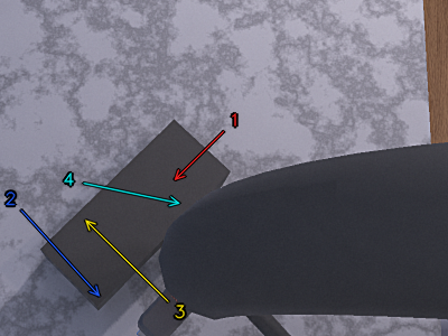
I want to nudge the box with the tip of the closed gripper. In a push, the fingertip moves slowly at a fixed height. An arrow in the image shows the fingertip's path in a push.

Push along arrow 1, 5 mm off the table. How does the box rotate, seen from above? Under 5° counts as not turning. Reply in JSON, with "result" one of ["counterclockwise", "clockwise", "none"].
{"result": "none"}
